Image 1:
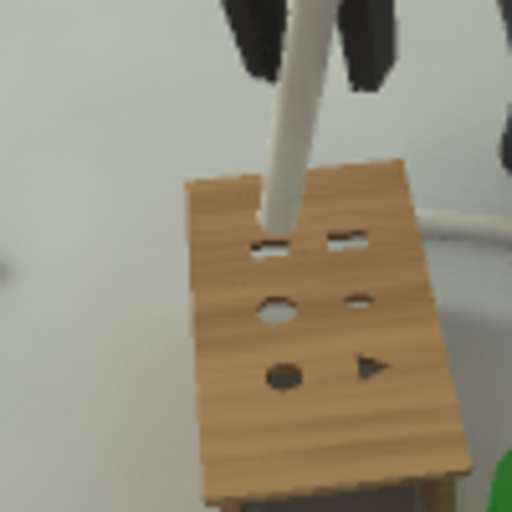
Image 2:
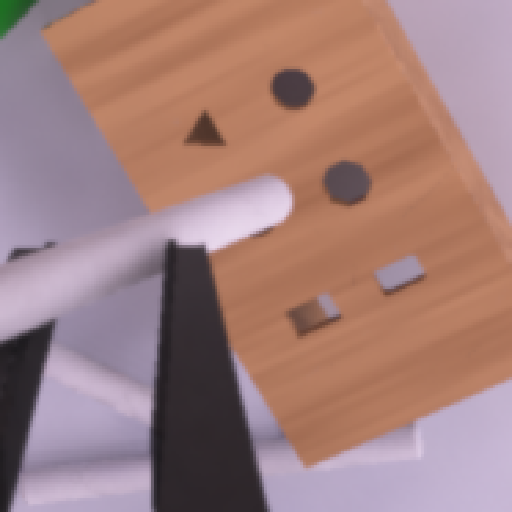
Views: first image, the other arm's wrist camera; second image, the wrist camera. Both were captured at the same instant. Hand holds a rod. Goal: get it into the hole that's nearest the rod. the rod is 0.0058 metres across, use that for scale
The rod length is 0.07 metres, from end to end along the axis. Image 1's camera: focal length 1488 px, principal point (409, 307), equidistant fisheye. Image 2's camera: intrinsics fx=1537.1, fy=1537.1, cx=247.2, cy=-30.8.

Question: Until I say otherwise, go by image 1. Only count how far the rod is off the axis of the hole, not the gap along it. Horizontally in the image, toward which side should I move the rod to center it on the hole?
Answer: The left.
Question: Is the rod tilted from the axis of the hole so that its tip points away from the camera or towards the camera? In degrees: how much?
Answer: away, 20°
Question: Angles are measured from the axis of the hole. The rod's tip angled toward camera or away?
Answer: away
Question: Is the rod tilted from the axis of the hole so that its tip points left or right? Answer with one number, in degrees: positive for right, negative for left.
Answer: -7
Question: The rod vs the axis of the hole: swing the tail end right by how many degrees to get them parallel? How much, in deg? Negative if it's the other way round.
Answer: -7
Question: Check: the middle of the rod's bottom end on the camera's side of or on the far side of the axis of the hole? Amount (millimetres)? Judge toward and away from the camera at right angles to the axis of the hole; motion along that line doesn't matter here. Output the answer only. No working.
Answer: far side, 2.2 mm
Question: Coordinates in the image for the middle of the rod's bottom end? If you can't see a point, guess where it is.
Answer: (278, 220)
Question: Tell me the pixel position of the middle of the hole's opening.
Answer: (284, 376)
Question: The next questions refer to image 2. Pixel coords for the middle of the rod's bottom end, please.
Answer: (270, 199)
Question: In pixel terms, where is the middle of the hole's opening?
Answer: (292, 89)
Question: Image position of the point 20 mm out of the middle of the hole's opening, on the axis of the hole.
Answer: (280, 142)
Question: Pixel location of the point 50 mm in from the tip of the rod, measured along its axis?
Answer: (70, 275)
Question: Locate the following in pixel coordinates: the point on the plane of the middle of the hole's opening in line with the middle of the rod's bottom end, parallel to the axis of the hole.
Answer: (291, 107)
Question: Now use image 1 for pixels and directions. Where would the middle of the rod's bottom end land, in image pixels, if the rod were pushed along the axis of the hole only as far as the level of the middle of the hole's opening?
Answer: (291, 366)
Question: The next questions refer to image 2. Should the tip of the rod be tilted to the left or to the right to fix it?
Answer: The tip should be tilted to the left.
